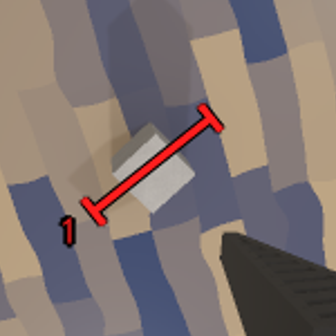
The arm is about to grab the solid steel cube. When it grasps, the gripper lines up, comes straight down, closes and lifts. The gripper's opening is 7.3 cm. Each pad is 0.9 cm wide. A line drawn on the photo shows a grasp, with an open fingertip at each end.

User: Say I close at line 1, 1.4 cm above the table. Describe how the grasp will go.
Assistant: It's held firmly, and lifts cleanly.
